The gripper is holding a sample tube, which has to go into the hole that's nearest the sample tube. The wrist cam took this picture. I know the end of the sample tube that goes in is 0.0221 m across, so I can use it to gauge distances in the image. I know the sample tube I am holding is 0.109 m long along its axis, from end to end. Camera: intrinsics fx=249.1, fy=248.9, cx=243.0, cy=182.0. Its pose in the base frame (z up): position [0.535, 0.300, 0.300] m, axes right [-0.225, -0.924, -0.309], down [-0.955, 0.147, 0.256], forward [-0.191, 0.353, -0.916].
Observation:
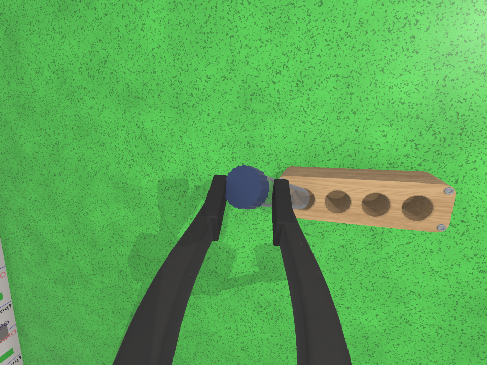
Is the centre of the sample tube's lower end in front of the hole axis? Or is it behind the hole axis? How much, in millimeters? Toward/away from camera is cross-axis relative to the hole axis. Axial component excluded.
in front, 4.1 mm

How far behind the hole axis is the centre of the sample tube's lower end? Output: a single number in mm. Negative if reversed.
-4.1

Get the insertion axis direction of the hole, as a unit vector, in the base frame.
[0.00, 0.00, -1.00]

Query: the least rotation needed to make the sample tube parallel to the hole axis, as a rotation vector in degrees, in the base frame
[9, -23, 0]

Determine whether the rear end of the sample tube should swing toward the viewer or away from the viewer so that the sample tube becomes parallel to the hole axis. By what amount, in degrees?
away, 17 degrees

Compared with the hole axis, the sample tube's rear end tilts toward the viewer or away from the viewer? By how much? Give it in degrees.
toward, 17 degrees

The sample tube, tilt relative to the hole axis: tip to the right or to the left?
right

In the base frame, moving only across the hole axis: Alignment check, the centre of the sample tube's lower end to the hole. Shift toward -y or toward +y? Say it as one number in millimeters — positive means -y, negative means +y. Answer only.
+1.2
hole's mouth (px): (302, 199)
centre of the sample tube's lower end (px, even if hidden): (299, 198)
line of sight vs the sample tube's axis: 19 degrees
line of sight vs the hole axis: 19 degrees
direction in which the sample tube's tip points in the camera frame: [0.51, 0.12, 0.85]

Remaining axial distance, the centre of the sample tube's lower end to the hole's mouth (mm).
Can't tell exactly at this size: about 0 to 15 mm. A closer look would help.
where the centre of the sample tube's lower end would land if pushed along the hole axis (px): (300, 195)
